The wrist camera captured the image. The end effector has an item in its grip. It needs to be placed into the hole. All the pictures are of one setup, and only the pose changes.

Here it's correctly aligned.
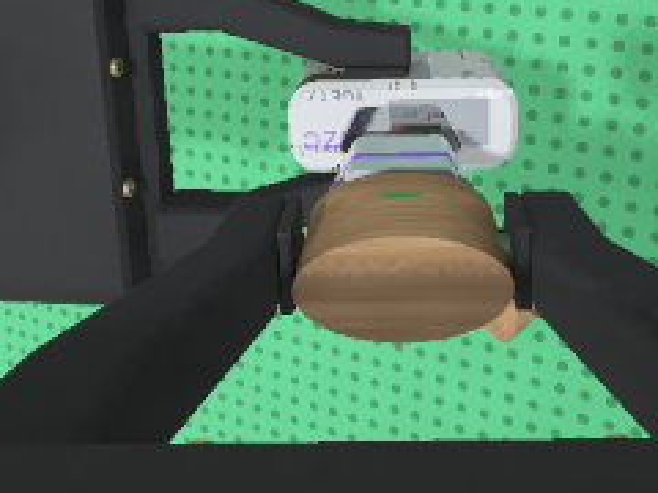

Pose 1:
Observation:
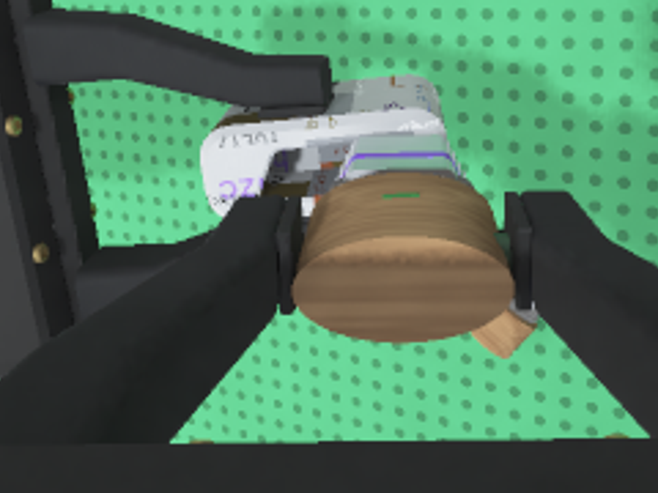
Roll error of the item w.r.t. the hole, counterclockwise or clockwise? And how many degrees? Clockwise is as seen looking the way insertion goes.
4° clockwise

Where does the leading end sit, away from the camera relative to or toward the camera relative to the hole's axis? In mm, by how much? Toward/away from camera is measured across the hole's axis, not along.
7.3 mm toward
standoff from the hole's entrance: 3.6 mm

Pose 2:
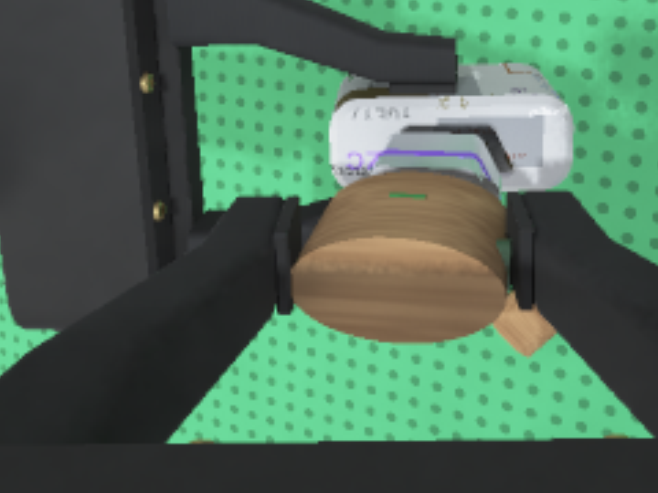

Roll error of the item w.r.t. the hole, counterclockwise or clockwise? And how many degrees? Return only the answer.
0°

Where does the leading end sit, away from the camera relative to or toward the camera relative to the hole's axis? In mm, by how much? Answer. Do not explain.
2.6 mm toward
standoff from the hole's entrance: 9.5 mm

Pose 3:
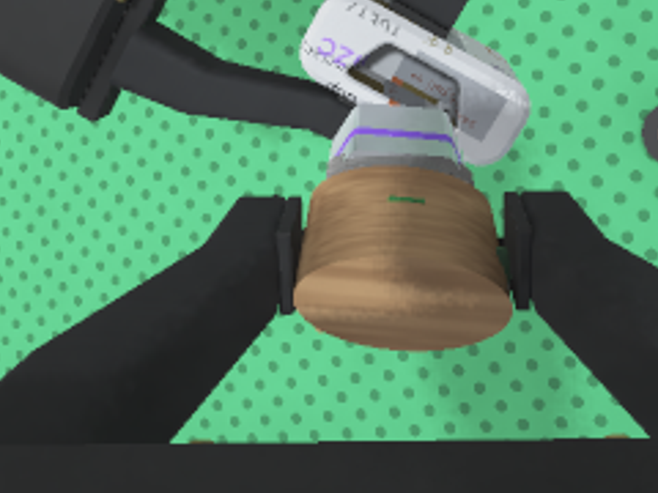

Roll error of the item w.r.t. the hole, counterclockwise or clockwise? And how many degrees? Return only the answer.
24° counterclockwise

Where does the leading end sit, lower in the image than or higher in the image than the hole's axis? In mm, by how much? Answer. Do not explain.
6.1 mm lower

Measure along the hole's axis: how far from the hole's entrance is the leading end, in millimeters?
Hard to tell when looking along the axis: roughly 13 to 34 mm. A look from the side would help.

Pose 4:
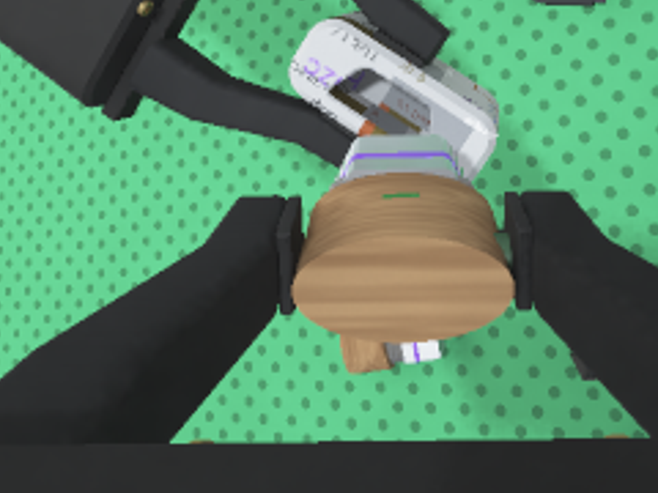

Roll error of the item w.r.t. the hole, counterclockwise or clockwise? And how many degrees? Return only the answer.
33° counterclockwise

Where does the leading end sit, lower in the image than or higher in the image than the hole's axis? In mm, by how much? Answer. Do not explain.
6.4 mm lower

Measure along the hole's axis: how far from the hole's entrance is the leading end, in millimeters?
Hard to tell when looking along the axis: roughly 27 to 50 mm. A look from the side would help.

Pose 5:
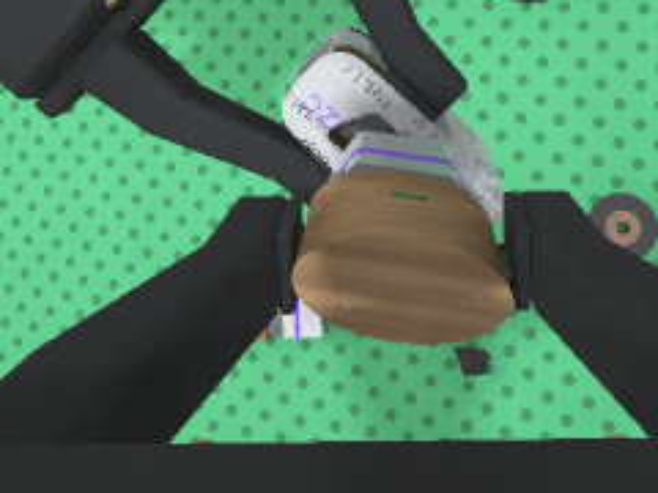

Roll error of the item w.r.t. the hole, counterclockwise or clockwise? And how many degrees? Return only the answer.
34° counterclockwise

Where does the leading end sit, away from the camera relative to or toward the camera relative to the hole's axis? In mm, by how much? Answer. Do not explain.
2.3 mm toward
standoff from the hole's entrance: 4.9 mm

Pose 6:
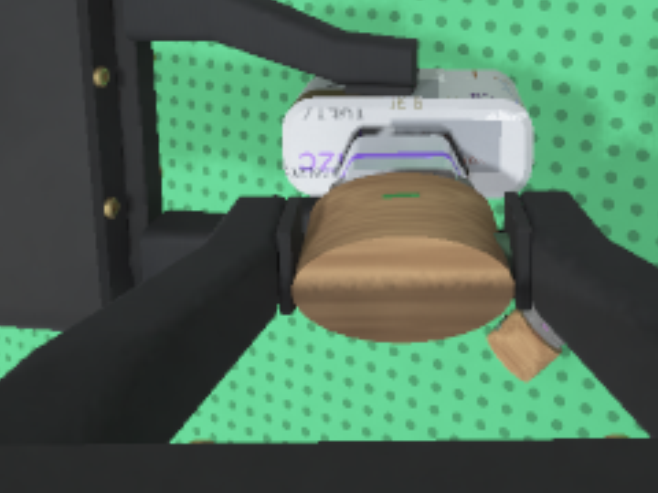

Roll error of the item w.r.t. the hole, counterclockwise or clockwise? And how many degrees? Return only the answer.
1° counterclockwise
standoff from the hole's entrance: 3.3 mm

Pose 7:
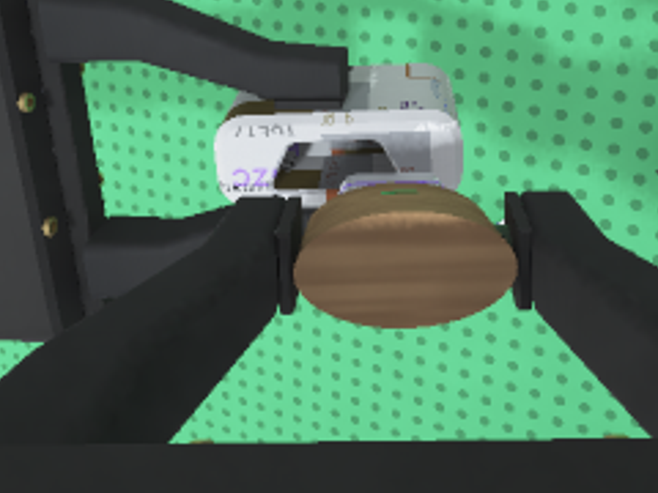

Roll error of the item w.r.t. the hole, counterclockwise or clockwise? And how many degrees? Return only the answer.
1° clockwise

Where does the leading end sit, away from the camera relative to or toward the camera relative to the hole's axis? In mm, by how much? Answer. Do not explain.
3.7 mm away
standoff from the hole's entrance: 6.6 mm
